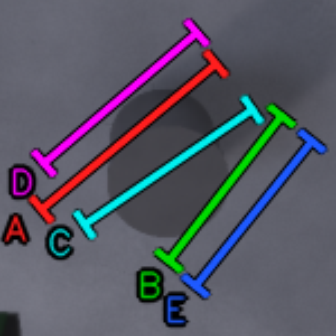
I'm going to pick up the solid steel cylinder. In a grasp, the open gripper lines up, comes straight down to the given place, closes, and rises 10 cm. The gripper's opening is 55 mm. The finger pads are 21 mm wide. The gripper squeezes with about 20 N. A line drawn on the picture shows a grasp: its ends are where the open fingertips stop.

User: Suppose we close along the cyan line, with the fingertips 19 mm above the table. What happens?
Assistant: It's held firmly, and lifts cleanly.
